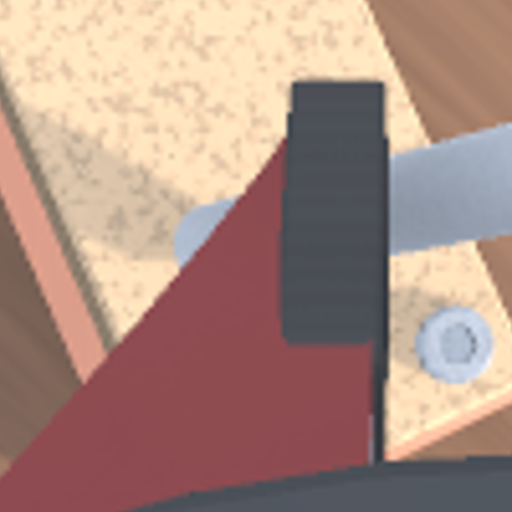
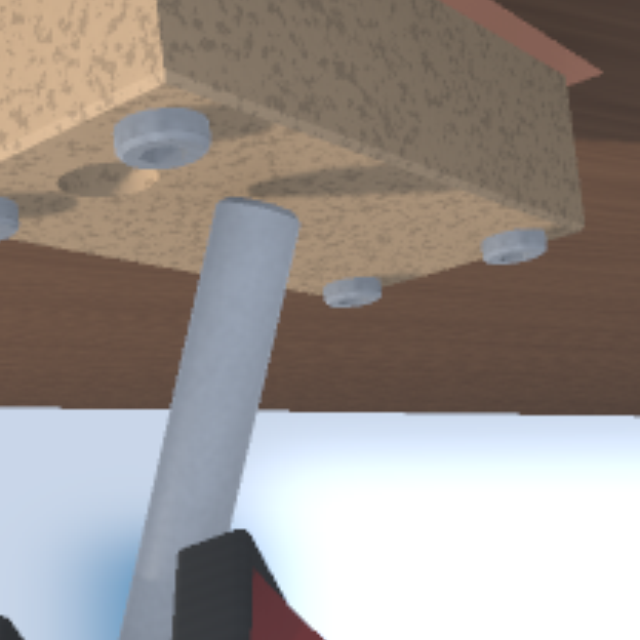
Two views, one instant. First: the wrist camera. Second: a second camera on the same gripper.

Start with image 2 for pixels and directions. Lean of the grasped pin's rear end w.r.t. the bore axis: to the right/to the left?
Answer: Left
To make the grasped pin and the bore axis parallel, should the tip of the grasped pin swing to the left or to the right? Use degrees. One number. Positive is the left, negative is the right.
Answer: 19
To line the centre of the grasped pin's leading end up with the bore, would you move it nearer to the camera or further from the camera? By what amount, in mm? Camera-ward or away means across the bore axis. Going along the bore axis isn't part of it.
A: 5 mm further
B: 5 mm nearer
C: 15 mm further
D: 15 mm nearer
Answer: B
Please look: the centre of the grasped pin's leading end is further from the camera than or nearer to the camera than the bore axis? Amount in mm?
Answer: 5 mm further
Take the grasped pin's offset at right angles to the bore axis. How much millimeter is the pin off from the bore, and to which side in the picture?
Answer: 11 mm to the right
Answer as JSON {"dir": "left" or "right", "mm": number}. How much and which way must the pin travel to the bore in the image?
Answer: {"dir": "left", "mm": 11}
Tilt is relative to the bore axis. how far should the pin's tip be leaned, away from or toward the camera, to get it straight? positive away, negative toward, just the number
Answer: +8°
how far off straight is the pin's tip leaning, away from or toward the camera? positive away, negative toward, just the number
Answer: -8°
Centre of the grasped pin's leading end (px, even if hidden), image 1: (208, 247)
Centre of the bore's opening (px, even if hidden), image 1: (321, 347)
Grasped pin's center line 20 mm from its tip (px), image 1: (336, 218)
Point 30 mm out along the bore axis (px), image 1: (398, 339)
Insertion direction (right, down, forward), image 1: [-0.22, 0.19, 0.96]
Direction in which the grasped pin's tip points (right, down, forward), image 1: [-0.55, 0.21, 0.81]
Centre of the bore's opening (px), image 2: (108, 180)
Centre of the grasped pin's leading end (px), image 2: (260, 206)
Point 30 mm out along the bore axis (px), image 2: (152, 577)
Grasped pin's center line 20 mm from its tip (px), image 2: (204, 451)
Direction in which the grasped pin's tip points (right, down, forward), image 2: [0.22, -0.97, -0.09]
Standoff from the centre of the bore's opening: 2 mm
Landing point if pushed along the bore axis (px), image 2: (257, 186)
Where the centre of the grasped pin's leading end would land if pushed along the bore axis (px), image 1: (206, 248)
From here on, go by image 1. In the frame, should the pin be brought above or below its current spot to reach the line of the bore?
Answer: Below
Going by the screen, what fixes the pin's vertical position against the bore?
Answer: Bring it lower
